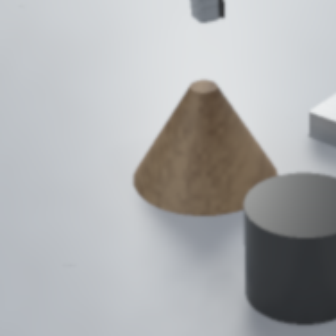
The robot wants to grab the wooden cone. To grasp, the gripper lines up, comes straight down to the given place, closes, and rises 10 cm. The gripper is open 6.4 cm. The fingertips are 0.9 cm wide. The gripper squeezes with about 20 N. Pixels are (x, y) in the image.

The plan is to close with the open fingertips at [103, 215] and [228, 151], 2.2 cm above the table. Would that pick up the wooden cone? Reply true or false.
false
